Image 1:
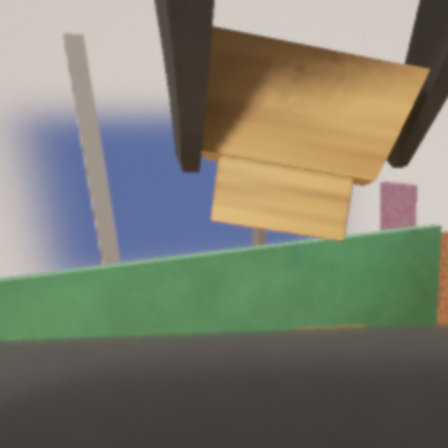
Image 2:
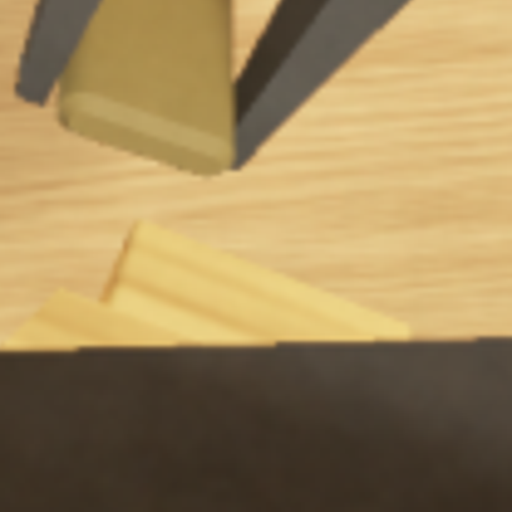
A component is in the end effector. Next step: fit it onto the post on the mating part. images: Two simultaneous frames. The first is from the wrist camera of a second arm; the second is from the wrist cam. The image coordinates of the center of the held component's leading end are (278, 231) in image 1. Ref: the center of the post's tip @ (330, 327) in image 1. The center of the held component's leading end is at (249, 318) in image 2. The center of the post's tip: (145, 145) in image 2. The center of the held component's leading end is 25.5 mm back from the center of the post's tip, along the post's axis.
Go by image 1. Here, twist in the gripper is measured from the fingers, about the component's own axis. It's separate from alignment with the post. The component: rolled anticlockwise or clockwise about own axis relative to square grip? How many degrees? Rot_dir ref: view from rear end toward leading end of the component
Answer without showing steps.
clockwise, 20°

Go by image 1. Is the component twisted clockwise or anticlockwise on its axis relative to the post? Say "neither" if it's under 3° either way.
anticlockwise

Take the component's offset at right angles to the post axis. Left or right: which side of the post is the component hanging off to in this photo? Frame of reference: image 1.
left

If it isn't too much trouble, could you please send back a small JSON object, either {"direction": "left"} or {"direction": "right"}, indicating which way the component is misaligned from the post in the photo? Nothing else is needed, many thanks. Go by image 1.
{"direction": "left"}

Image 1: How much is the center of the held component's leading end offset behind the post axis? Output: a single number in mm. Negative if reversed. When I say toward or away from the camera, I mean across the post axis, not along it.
-2.1

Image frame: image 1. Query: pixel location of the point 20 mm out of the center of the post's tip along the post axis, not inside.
(327, 251)

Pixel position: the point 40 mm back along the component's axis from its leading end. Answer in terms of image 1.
(302, 63)

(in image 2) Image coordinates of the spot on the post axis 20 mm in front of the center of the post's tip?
(140, 264)

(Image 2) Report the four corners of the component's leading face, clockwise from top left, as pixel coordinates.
(136, 215), (414, 325), (352, 412), (93, 311)

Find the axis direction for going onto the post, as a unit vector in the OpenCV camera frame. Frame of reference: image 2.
[0.04, -0.77, 0.64]

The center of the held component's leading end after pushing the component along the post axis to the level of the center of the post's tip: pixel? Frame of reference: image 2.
(246, 162)

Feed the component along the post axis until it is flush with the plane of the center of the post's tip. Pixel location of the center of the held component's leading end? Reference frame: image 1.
(283, 330)

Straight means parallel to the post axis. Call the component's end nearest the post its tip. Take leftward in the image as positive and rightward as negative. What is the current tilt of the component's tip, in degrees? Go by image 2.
-10°

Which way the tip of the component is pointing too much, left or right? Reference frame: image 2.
It points too much to the right.
